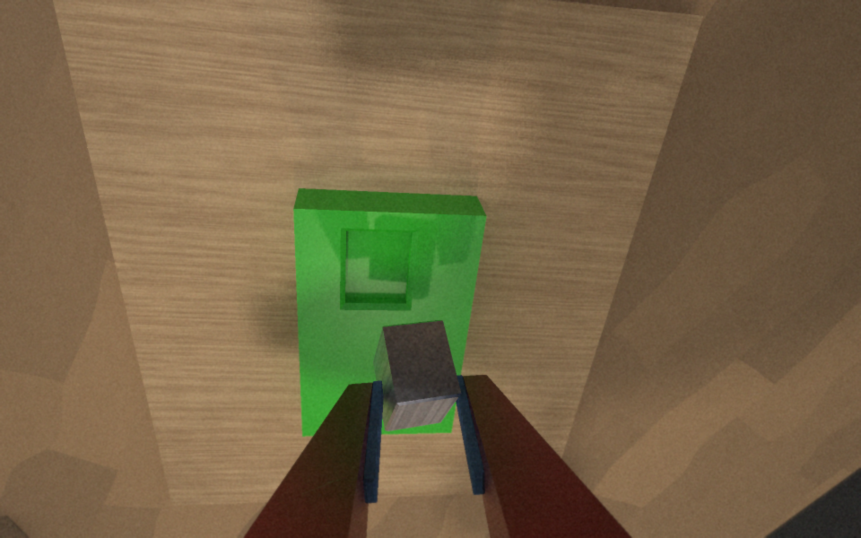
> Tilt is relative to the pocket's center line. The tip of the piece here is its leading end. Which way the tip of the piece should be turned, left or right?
It should be turned to the right.
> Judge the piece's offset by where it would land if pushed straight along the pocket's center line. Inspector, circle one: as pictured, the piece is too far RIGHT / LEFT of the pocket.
Right
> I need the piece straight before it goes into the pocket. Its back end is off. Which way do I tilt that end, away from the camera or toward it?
Toward the camera.
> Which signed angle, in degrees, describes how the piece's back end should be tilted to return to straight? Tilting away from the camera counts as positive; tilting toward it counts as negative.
-28°
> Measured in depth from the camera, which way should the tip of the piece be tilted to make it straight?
Away from the camera
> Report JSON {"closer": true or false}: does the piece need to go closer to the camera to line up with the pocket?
{"closer": true}
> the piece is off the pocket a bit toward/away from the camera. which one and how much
away, 9 mm
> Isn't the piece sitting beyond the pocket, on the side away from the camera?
Yes
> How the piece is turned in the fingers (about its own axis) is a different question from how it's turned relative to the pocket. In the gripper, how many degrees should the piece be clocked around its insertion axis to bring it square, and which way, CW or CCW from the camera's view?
12° CCW
